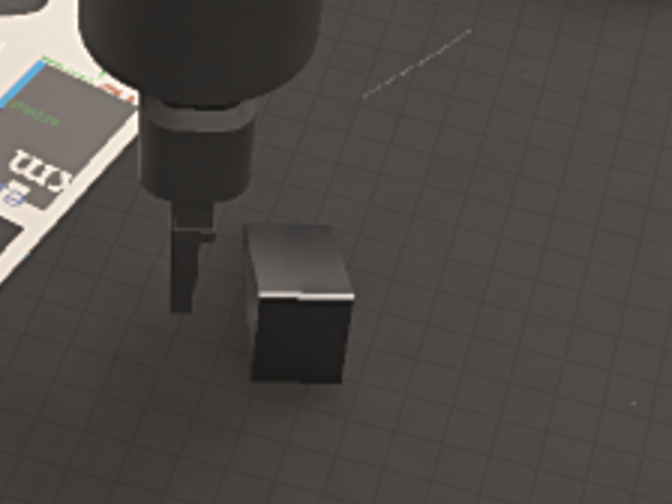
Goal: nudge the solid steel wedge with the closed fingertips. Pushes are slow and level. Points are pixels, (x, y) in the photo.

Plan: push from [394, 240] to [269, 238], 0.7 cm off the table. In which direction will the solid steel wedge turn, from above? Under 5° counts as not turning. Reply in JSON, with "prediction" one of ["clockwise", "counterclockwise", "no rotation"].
{"prediction": "counterclockwise"}
